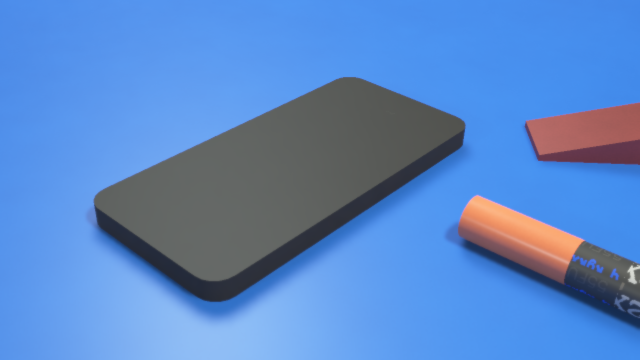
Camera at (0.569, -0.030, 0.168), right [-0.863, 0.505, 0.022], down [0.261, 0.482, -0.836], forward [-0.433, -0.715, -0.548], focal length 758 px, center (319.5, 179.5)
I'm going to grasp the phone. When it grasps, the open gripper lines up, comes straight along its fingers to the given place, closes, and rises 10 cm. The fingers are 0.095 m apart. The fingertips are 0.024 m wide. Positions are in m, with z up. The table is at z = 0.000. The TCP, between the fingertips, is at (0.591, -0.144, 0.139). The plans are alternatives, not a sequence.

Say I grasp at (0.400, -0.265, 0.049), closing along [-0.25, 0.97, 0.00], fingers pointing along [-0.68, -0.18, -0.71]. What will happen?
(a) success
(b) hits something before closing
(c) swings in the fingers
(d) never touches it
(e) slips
d

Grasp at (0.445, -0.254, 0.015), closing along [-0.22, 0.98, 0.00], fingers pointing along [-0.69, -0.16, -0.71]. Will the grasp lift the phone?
Yes.

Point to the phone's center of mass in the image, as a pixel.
(295, 166)

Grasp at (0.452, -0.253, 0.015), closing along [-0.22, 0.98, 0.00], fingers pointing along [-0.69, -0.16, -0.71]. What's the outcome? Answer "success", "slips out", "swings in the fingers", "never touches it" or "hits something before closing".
success

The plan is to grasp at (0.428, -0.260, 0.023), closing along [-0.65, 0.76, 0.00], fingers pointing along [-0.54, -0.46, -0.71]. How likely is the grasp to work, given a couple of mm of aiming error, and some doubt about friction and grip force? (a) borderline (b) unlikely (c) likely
b

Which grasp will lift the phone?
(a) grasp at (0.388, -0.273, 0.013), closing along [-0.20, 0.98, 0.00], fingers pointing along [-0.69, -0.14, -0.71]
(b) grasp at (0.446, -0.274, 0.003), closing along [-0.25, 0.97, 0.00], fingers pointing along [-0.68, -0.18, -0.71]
(a)
